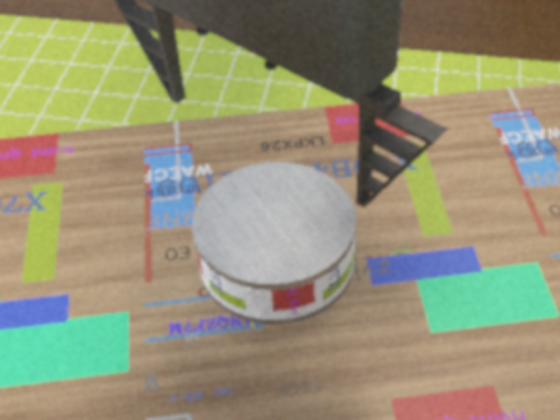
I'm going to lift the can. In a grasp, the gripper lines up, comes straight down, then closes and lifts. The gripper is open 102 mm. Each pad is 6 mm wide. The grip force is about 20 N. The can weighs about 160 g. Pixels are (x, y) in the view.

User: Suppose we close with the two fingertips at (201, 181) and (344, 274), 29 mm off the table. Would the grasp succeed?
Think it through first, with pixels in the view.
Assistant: Way in: clear.
The fingers overlap it by 6 mm from their tips.
Width at the pads: 84 mm
Once gripped, the pads press on it head-on.
Weight: about 160 g
Center of mass: (276, 241), 1 mm horizontally from the middle of where it's gripped
The pads can hold that.
Answer: Yes.
